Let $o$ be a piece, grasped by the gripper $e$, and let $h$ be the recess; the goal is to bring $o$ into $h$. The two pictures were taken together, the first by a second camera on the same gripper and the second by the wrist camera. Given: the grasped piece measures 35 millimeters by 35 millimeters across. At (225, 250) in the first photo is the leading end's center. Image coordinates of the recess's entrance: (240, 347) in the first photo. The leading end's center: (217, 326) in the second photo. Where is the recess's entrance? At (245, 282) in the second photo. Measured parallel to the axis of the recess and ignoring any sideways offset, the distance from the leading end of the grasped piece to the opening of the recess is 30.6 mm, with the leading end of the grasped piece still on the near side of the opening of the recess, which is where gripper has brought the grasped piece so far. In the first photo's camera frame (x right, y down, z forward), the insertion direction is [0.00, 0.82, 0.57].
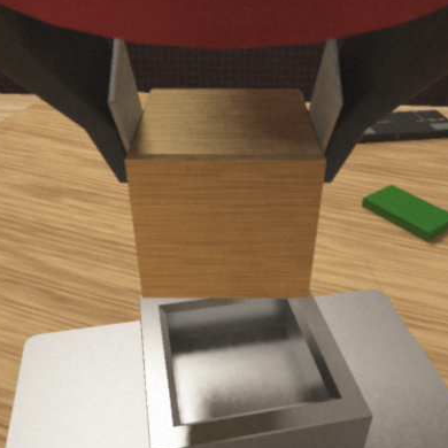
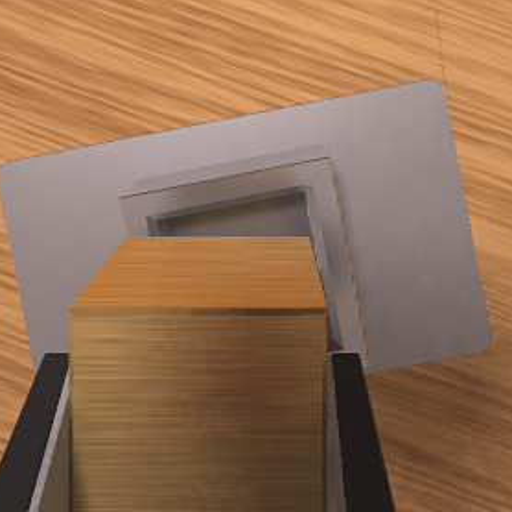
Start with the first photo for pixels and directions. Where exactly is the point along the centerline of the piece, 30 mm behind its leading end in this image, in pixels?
(225, 135)
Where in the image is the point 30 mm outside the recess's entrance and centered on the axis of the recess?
(243, 260)
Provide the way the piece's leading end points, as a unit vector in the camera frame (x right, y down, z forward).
[0.00, 0.82, 0.57]
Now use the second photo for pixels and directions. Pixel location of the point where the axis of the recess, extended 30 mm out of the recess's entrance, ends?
(239, 340)
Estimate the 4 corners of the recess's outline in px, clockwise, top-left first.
(155, 222), (305, 192), (334, 343), (184, 372)
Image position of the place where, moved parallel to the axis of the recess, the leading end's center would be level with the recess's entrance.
(227, 270)
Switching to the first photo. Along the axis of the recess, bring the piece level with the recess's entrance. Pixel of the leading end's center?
(225, 338)
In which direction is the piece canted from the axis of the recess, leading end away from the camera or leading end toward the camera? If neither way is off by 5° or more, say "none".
none
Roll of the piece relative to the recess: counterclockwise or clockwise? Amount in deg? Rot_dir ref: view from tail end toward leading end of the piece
Clockwise, 11°
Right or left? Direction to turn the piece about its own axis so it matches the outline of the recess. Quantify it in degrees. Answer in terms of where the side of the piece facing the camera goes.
Right, 11°
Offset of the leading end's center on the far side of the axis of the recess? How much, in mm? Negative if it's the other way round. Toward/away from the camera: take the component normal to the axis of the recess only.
+2.9
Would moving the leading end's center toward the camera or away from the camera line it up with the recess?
Toward
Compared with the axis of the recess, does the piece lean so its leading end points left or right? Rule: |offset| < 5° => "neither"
neither
